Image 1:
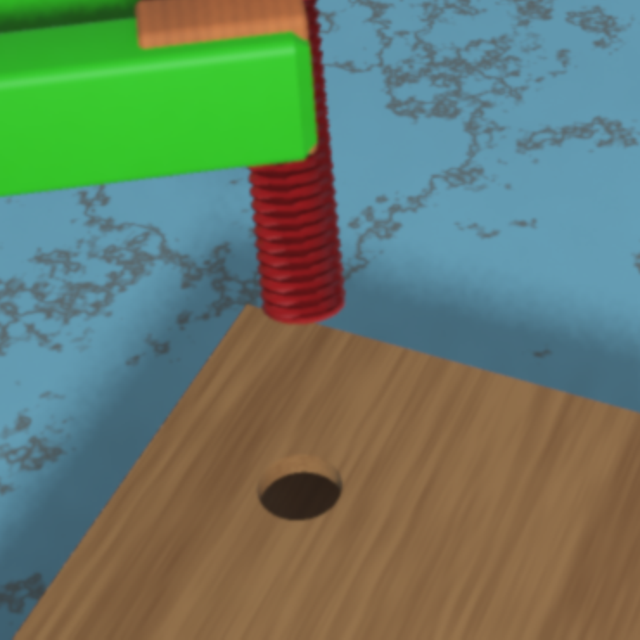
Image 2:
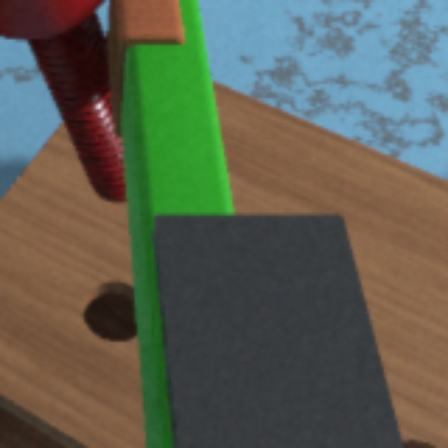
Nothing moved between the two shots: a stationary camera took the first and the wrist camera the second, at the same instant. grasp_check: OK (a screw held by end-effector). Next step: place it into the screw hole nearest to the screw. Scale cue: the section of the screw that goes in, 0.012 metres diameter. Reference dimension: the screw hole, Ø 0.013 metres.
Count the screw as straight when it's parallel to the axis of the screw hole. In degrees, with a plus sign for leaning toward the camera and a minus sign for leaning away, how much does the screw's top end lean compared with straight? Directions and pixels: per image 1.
-17°

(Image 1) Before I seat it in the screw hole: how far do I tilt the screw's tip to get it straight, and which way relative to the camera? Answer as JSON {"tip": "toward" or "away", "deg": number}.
{"tip": "away", "deg": 17}

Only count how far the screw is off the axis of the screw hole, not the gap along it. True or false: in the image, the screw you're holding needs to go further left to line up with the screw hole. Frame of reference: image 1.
True

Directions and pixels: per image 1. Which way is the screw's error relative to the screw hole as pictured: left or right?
Right
